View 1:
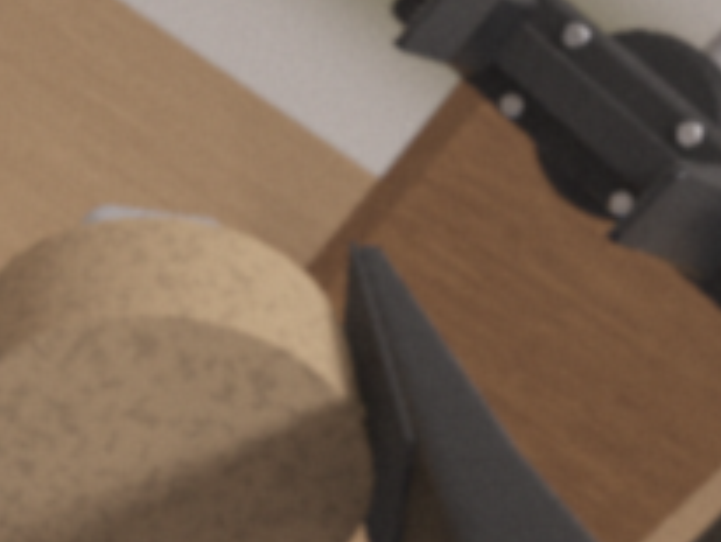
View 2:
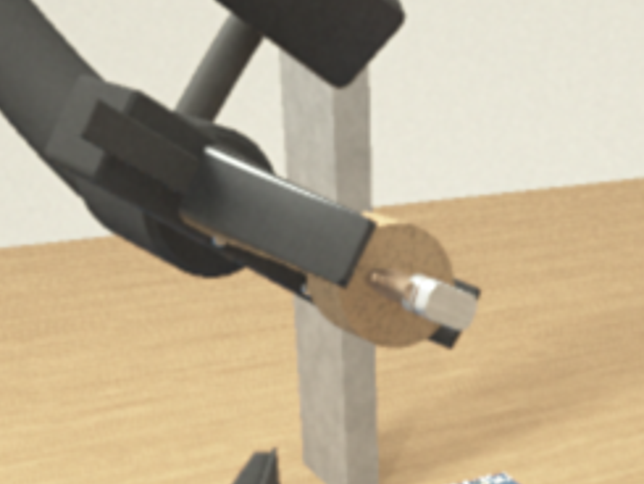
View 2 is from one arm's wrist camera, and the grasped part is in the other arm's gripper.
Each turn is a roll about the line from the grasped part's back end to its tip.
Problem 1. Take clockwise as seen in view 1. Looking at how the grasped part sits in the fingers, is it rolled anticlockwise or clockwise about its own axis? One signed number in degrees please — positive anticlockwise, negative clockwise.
-8
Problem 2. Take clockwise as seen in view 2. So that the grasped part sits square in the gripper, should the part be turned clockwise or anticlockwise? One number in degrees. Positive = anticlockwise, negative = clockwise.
-8
